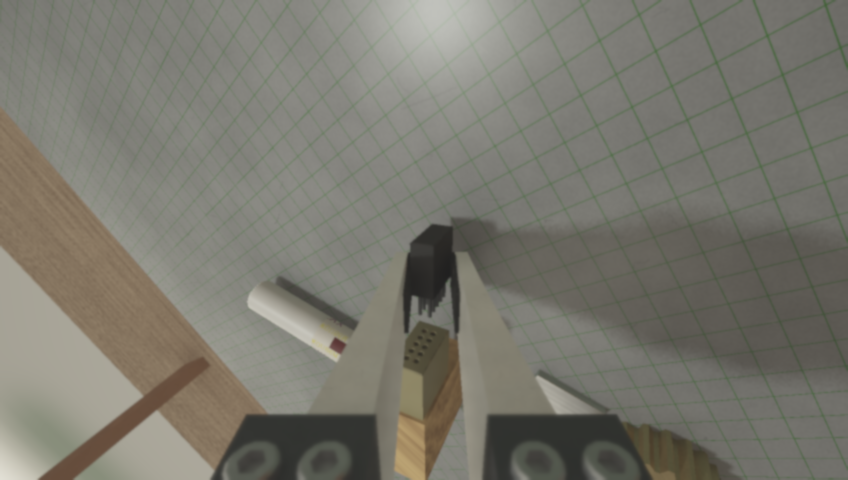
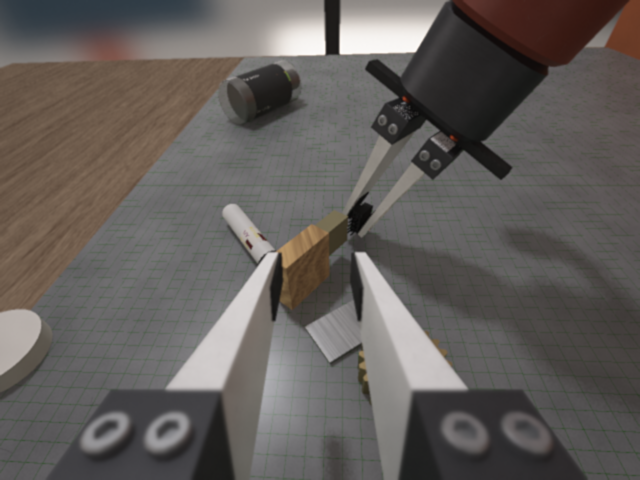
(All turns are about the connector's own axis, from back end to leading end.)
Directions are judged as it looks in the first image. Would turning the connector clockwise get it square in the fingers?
no
